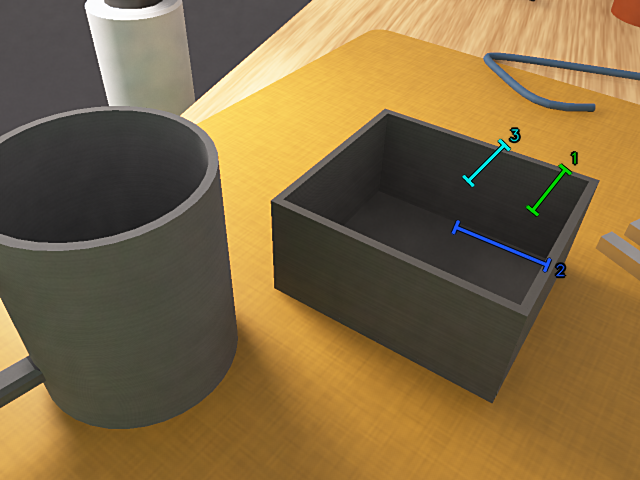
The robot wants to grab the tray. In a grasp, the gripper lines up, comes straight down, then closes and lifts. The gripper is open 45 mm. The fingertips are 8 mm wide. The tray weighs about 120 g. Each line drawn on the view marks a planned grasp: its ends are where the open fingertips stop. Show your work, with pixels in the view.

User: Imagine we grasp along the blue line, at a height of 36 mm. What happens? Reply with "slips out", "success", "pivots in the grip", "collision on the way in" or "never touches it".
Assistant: Open fingertips: [455, 227] and [547, 265]
Way in: a finger hits the tray at [559, 237].
Answer: collision on the way in
